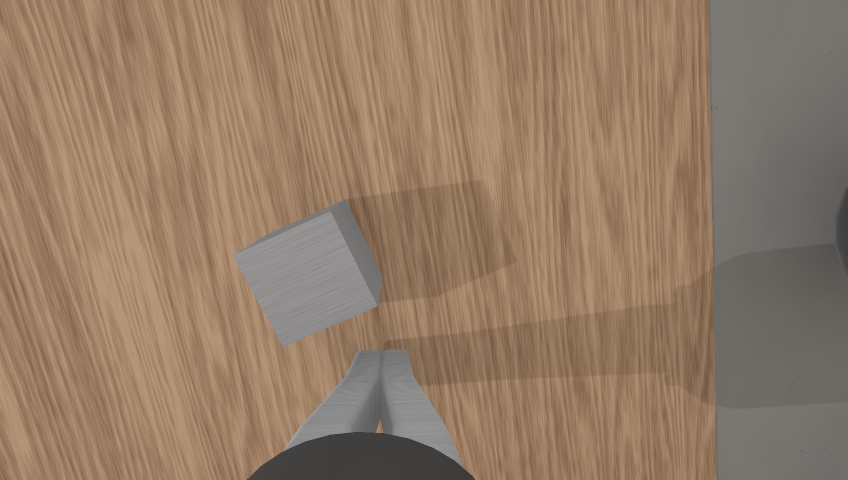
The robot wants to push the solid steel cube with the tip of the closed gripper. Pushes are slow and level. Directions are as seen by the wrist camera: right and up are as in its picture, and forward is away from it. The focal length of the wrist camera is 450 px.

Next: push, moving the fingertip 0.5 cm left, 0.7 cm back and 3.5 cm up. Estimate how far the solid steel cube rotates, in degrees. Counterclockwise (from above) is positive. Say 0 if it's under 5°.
16
